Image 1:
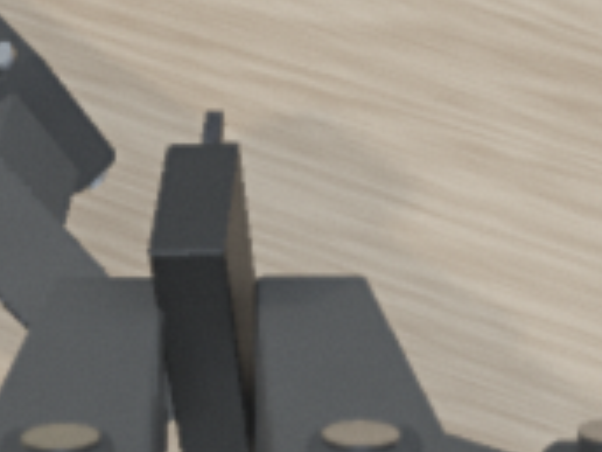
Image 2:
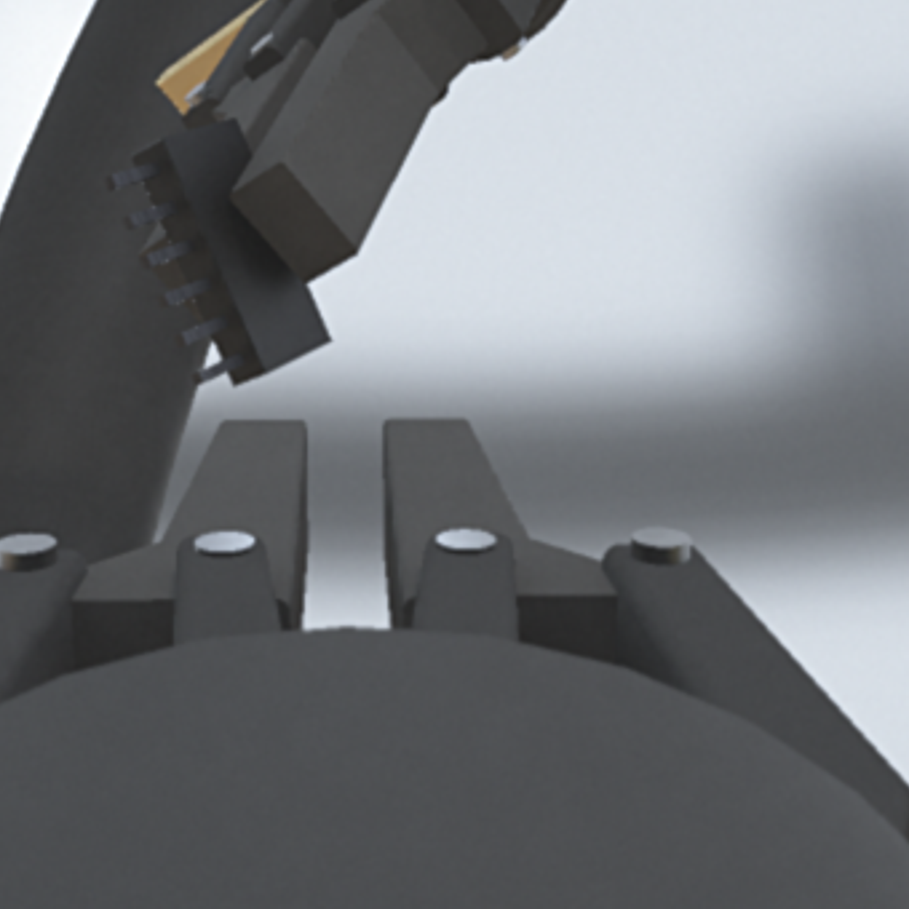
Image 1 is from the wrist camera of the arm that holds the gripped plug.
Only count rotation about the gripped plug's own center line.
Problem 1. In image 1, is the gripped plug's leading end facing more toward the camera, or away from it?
Away

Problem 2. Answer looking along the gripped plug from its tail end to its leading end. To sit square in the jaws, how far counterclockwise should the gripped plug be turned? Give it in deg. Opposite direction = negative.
-6.0

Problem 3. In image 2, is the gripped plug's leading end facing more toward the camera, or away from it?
Toward

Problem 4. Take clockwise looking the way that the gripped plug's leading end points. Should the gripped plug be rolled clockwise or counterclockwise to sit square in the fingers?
Clockwise
